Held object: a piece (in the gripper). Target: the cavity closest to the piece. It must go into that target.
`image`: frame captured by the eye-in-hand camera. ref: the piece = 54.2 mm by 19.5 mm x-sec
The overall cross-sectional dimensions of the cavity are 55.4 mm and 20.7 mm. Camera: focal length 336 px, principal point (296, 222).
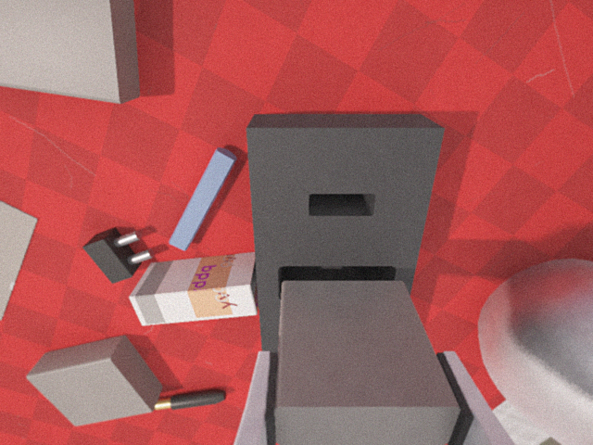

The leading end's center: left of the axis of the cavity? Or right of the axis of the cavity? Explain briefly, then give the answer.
Leading end at (341, 297), cavity at (336, 283)
Gap along the axis ≈ 9.7 mm
Pushed straight in, it lands at (339, 284)
Its miss has a component of 3.4 px right
Scale that way ≈ 2.1 px/mm
Offset = 3.4 / 2.1 = 1.6 mm
So: right
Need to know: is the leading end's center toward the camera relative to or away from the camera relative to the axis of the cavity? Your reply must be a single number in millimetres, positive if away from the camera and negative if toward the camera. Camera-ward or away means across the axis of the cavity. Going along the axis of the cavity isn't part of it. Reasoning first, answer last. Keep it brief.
Leading end at (341, 297), cavity at (336, 283)
Gap along the axis ≈ 9.7 mm
Pushed straight in, it lands at (339, 284)
Its miss has a component of 0.9 px away from the camera
Scale that way ≈ 1.65 px/mm
Offset = 0.9 / 1.65 = 0.5 mm
So: 0.5
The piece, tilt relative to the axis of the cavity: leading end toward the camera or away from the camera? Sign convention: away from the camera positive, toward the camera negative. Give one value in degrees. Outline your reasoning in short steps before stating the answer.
Leading end at (341, 297)
50 mm back along its center line: (360, 401)
If it were straight, that would be at (360, 401)
The difference has a component of 0.0 px toward the camera
At about 1.93 px/mm, that's 0.0 / 1.93 = 0.0 mm
Its rear end leans asin(0.0 / 50) = 0° that way
So: 0
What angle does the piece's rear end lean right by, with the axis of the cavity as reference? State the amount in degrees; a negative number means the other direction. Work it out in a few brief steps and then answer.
Leading end at (341, 297)
50 mm back along its center line: (360, 401)
If it were straight, that would be at (360, 401)
The difference has a component of 0.0 px left
At about 3.11 px/mm, that's 0.0 / 3.11 = 0.0 mm
Its rear end leans asin(0.0 / 50) = 0° that way
So: 0
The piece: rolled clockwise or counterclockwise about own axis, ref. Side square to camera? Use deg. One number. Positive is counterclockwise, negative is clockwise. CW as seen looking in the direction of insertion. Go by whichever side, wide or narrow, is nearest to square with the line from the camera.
-11
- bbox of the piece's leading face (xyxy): [281, 280, 404, 314]
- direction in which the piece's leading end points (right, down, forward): [0.00, -0.48, 0.88]
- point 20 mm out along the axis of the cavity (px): (340, 313)
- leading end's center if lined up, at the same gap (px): (338, 297)
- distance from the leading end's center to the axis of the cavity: 1.7 mm
